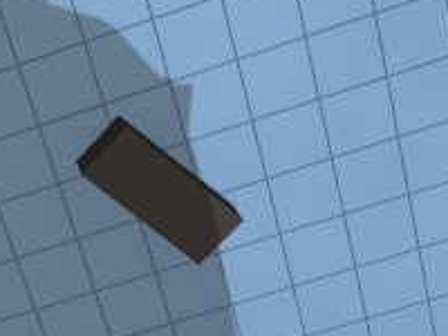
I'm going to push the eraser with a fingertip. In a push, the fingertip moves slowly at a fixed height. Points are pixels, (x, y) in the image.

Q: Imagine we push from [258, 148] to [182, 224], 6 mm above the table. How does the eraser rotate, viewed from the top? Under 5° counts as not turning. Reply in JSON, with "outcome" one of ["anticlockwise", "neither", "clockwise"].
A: {"outcome": "clockwise"}
